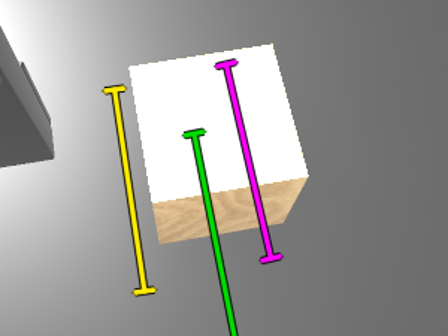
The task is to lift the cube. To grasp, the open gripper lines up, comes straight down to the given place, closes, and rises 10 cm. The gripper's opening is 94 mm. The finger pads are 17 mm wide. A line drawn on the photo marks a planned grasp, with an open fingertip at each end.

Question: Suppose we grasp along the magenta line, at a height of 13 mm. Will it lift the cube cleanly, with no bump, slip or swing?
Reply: Yes.
